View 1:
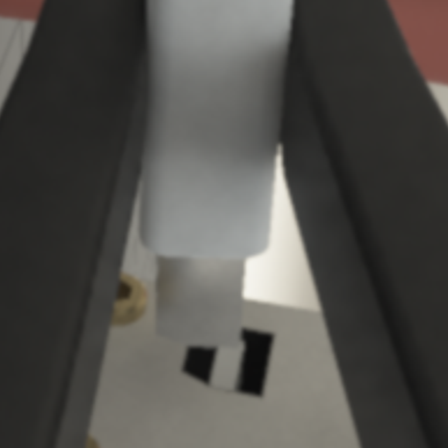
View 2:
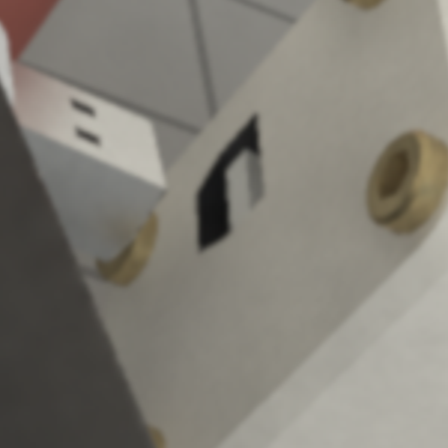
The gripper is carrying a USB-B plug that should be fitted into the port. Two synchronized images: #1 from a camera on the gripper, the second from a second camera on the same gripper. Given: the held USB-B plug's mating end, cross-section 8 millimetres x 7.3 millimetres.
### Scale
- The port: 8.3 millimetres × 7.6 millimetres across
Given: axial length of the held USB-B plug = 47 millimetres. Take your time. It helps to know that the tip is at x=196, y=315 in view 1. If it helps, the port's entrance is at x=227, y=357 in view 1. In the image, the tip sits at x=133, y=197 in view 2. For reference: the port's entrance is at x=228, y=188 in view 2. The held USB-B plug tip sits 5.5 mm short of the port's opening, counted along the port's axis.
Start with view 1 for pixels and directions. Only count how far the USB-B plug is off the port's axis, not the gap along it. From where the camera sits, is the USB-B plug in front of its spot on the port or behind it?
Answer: in front
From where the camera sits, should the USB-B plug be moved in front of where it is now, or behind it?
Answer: behind
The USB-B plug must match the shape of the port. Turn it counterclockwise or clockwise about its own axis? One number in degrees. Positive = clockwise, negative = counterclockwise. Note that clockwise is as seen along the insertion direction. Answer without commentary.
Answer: 11.0
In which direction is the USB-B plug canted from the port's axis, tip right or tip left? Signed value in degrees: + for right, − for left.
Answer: 0.9
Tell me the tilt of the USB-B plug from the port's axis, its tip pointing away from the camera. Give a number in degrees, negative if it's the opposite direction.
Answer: -0.1
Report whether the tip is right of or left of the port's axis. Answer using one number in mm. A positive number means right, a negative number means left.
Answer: -3
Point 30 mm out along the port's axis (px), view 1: x=254, y=90
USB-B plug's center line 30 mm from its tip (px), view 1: x=214, y=37
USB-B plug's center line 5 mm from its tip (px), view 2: x=66, y=168
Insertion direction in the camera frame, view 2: [0.89, 0.41, 0.22]
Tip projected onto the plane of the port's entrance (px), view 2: x=203, y=229
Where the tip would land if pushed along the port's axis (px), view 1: x=192, y=360
